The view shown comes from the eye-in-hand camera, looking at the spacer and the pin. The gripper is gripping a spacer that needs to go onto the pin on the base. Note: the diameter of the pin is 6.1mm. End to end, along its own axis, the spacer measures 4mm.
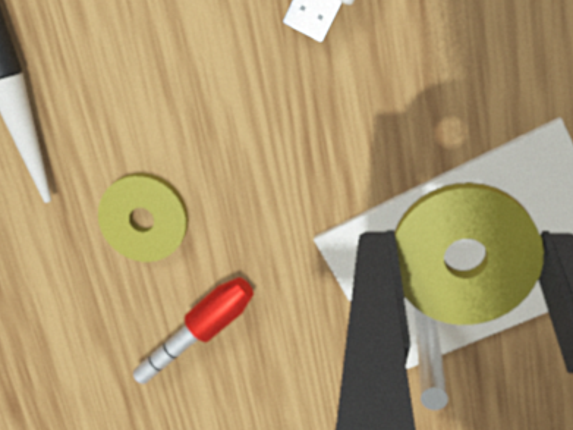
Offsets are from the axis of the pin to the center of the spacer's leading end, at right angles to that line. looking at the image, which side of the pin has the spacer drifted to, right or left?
right

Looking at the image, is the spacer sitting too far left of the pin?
No

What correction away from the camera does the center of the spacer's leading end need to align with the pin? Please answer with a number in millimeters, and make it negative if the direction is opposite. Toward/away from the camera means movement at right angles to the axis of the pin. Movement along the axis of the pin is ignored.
38.7

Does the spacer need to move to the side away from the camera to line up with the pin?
Yes
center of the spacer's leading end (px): (463, 250)
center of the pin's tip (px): (434, 399)
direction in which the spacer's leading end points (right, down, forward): [0.16, -0.35, 0.92]
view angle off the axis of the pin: 33°
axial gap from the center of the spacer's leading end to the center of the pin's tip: 7.9 mm
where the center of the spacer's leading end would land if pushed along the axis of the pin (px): (460, 236)
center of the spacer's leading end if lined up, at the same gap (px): (436, 419)
